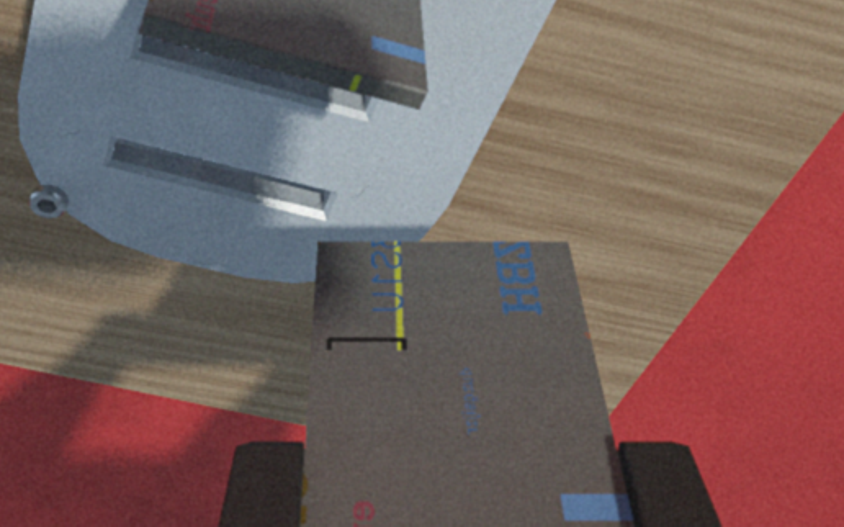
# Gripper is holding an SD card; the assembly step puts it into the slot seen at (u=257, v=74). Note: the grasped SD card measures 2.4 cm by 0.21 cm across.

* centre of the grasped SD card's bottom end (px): (442, 247)
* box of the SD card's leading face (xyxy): [317, 239, 567, 255]
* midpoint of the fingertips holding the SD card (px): (460, 457)
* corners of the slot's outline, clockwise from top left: (143, 29), (375, 92), (365, 116), (137, 54)
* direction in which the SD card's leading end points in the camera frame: [0.00, -0.55, 0.83]
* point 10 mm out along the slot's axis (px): (248, 134)
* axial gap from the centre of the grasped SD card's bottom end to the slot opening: 17 mm
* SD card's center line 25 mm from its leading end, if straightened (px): (462, 491)
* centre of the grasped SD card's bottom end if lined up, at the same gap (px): (240, 183)
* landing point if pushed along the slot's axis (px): (432, 134)

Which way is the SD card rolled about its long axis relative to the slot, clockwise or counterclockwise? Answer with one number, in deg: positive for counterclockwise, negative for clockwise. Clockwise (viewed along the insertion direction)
19

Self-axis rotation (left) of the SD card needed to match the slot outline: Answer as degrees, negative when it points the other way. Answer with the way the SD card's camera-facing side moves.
-19

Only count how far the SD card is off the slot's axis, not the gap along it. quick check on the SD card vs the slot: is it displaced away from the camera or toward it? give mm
away from the camera, 8 mm

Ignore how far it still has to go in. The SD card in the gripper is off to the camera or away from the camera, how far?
Away from the camera, 8 mm.

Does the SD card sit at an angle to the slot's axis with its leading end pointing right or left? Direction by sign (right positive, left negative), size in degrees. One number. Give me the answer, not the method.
0

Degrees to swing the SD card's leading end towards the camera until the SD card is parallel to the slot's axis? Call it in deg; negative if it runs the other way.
0

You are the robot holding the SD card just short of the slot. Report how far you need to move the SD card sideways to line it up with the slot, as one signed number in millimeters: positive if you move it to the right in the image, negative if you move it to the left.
-19 mm
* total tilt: 0 deg
